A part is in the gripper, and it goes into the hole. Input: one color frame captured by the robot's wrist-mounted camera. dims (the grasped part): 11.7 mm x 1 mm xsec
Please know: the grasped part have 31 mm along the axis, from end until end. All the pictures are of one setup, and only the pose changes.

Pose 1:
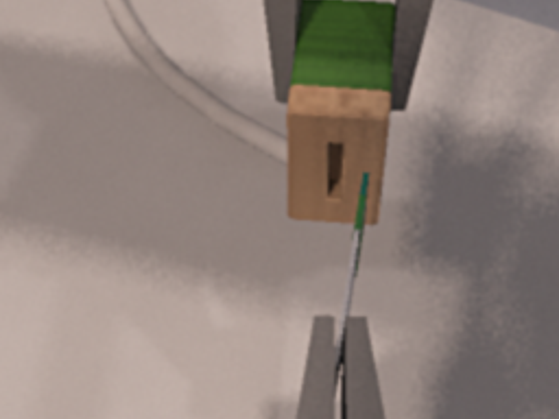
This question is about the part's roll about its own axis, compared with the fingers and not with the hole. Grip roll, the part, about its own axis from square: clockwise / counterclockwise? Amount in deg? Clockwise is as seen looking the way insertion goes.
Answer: 0.2° counterclockwise
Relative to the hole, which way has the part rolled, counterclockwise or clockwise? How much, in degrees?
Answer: 0.0°
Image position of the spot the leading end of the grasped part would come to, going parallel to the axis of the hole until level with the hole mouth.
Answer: (365, 175)

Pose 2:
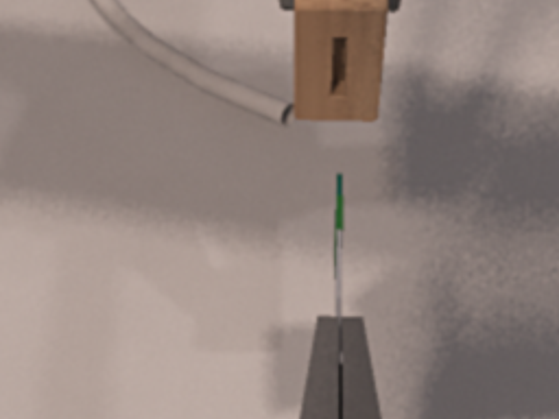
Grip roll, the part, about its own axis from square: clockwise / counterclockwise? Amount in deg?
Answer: 0.0°
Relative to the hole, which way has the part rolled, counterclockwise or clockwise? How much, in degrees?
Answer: 0.0°
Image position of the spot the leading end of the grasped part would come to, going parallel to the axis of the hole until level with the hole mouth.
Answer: (338, 68)

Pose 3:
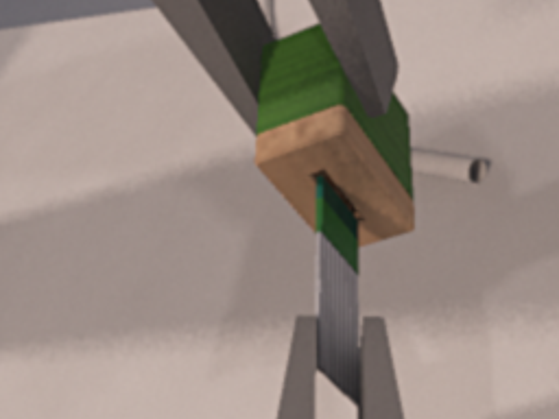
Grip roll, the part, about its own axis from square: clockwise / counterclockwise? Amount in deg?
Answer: 29.0° counterclockwise
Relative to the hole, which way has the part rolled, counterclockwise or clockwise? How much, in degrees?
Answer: 0.0°
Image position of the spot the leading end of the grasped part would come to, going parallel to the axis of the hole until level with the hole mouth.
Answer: (338, 198)

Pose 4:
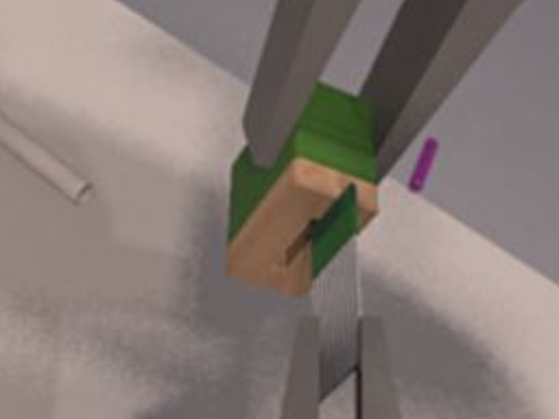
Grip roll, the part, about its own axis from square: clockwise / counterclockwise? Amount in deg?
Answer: 28.3° clockwise
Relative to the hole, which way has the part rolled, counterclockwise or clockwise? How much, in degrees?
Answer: 0.8° clockwise
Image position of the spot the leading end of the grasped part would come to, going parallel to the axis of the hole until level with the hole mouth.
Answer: (332, 205)

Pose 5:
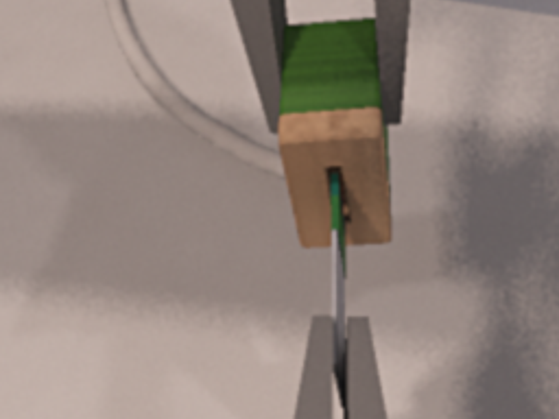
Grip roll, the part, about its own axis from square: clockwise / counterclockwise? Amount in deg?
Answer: 7.5° counterclockwise
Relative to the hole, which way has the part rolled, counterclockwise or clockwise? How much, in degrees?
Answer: 0.3° clockwise
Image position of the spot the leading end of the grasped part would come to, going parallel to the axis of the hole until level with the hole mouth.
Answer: (338, 198)

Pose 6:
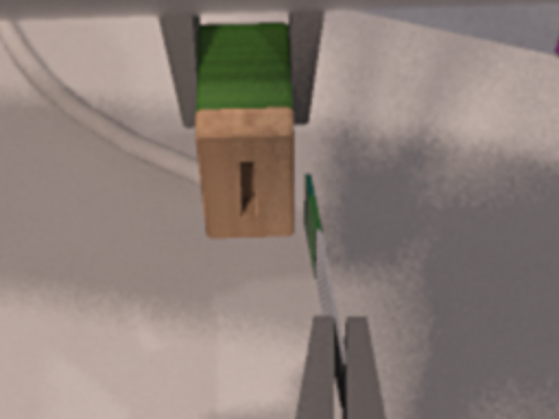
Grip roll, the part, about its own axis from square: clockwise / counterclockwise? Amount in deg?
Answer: 0.1° clockwise
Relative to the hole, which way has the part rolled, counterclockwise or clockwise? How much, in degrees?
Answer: 0.0°
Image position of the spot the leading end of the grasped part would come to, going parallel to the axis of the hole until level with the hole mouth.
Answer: (305, 164)

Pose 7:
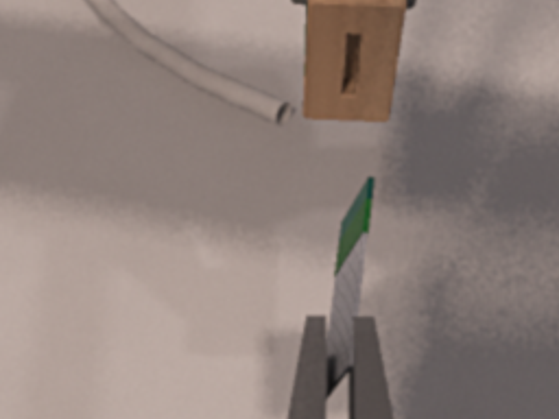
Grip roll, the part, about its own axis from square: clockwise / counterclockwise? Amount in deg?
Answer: 17.5° clockwise
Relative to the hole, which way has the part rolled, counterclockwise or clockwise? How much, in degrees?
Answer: 15.8° clockwise
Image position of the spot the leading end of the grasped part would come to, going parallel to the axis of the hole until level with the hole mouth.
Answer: (356, 88)

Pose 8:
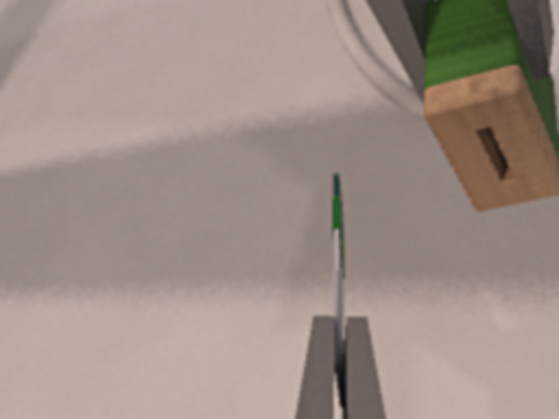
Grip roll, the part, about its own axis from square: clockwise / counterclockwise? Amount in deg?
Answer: 5.9° counterclockwise
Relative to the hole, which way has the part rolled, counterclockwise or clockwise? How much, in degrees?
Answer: 20.2° clockwise
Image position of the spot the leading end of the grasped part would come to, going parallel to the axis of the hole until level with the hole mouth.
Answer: (342, 151)
